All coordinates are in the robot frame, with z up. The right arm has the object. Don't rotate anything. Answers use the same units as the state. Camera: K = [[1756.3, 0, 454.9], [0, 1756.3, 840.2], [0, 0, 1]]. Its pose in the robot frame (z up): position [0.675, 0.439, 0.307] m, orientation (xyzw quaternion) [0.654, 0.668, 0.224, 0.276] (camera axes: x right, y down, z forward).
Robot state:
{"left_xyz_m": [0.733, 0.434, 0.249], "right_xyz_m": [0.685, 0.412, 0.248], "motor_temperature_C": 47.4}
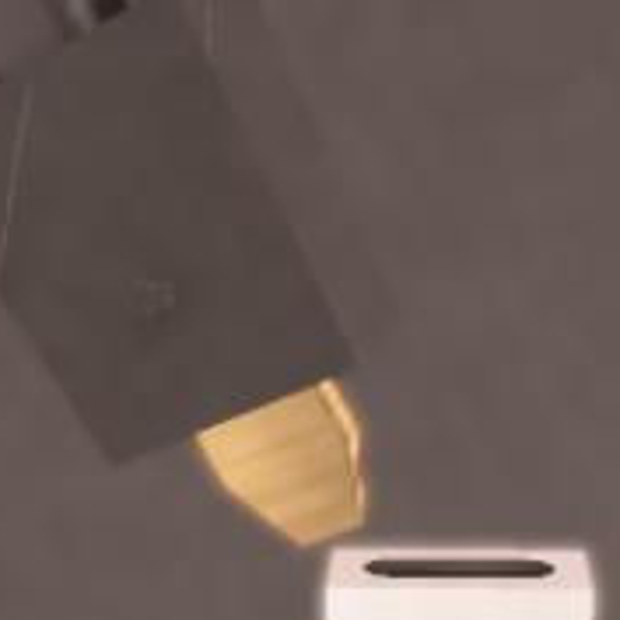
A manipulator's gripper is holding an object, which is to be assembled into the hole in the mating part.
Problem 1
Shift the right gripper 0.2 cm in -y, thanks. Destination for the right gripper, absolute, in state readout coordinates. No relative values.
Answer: [0.685, 0.410, 0.248]

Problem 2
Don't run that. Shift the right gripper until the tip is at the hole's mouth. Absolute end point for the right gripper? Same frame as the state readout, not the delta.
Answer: [0.686, 0.417, 0.248]
